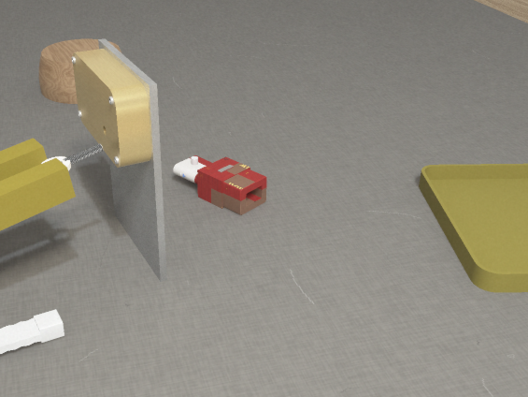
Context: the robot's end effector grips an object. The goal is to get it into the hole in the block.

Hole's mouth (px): (104, 130)
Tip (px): (101, 147)
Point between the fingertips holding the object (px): (54, 166)
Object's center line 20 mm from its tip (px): (69, 160)
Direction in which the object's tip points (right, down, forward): [0.80, -0.42, 0.44]
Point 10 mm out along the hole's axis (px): (87, 133)
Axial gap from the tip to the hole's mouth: 3.1 mm
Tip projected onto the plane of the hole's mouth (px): (106, 146)
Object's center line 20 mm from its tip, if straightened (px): (66, 154)

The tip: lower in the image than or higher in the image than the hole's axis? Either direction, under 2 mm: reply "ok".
Lower

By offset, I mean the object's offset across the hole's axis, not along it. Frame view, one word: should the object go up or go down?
up

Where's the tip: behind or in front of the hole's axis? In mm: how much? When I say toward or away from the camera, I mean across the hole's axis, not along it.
Hard to tell from this view: somewhere between 3.0 mm in front and 8.0 mm behind. I'd look again from closer, or from another side.

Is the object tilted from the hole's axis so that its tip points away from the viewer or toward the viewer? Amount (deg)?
Away, 6 degrees

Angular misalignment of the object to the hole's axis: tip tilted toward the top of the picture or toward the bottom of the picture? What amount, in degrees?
Up, 11 degrees

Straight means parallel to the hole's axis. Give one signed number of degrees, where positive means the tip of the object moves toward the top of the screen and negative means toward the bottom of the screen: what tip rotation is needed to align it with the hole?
-11
